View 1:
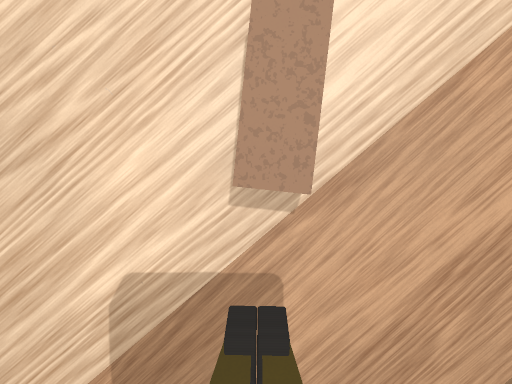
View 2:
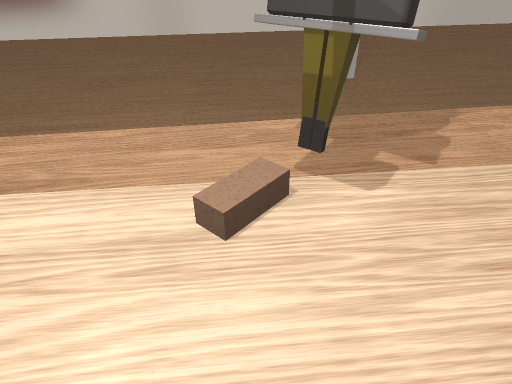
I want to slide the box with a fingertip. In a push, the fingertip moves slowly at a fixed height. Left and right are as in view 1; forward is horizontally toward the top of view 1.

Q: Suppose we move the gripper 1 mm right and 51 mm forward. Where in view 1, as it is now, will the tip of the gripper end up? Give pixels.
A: (261, 176)

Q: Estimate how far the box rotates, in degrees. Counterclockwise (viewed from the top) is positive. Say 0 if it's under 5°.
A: 0

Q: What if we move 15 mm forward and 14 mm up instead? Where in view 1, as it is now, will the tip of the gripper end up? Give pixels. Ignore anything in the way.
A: (256, 290)

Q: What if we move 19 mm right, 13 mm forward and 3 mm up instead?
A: (310, 283)

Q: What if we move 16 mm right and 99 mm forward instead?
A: (302, 39)

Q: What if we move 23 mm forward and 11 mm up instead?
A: (257, 261)
